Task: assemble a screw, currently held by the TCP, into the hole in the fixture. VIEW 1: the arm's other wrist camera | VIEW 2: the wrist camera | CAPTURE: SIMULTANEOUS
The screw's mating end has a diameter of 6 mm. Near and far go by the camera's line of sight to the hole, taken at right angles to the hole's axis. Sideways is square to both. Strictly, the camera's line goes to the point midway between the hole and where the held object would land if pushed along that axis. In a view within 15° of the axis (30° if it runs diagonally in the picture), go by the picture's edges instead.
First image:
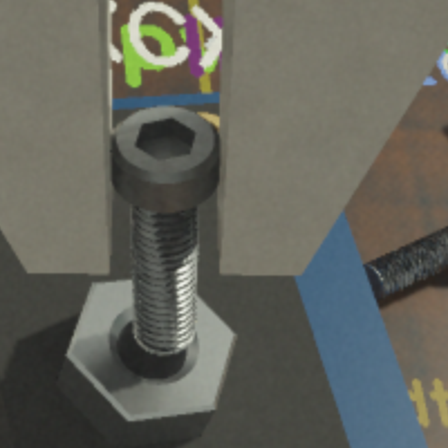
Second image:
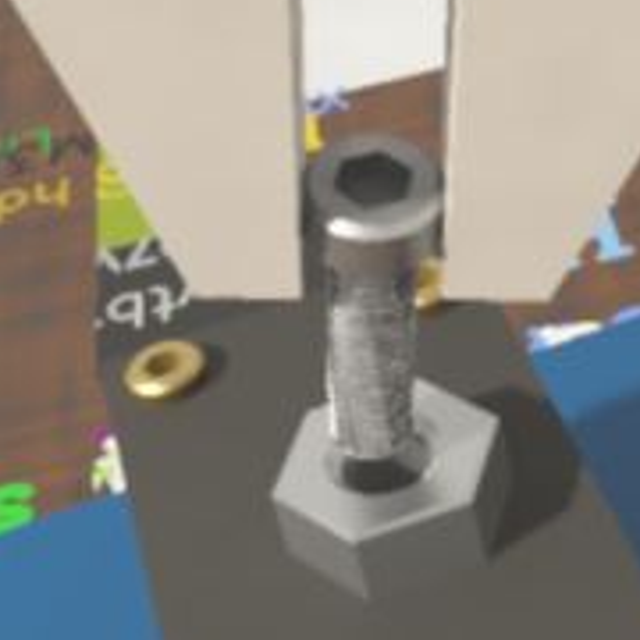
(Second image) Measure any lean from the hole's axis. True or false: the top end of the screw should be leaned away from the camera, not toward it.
True
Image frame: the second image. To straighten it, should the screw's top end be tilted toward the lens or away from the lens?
Away from the lens, 13 degrees.
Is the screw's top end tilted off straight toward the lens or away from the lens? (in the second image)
Toward the lens, 13 degrees.
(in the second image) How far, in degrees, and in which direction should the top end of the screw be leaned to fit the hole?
10° to the left
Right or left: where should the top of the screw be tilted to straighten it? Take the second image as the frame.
left
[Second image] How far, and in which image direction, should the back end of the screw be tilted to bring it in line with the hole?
10° to the left
